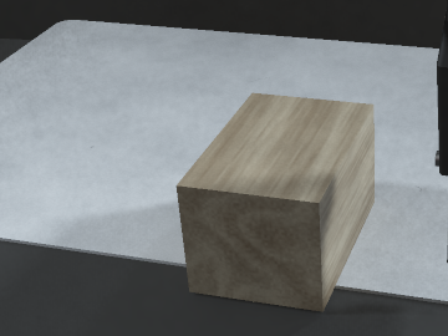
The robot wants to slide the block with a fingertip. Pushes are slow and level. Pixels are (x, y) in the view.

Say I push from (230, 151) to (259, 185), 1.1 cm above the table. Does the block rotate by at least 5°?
Yes.
